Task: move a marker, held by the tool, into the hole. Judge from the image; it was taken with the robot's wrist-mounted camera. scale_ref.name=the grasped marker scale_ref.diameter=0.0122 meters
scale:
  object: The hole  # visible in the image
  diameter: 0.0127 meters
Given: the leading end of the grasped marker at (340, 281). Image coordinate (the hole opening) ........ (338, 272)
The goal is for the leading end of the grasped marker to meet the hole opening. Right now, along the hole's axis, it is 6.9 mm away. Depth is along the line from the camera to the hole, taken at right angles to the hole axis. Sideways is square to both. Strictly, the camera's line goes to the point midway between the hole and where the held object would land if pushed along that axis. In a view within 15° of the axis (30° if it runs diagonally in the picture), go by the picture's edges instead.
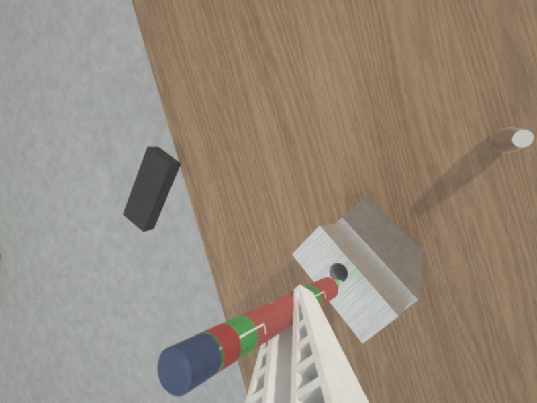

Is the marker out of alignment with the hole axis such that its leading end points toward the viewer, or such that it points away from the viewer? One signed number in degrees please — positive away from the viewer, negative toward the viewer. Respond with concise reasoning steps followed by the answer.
Leading end at (340, 281)
50 mm back along its center line: (308, 298)
If it were straight, that would be at (302, 302)
The difference has a component of 6.3 px toward the viewer
At about 1.74 px/mm, that's 6.3 / 1.74 = 3.6 mm
Its back end leans asin(3.6 / 50) = 4° that way, so its leading end points away from the viewer
Answer: 4
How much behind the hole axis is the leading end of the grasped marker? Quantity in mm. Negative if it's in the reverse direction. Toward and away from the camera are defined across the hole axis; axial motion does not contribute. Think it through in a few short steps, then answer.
Leading end at (340, 281), hole at (338, 272)
Gap along the axis ≈ 6.9 mm
Pushed straight in, it lands at (344, 279)
Its miss has a component of 2.3 px toward the viewer
Scale that way ≈ 1.43 px/mm
Offset = 2.3 / 1.43 = 1.6 mm
Answer: -1.6
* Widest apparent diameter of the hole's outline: 21 px
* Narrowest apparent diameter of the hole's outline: 18 px
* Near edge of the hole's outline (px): (346, 268)
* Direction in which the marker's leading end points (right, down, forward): [0.51, 0.04, 0.86]
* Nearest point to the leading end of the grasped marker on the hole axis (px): (334, 274)
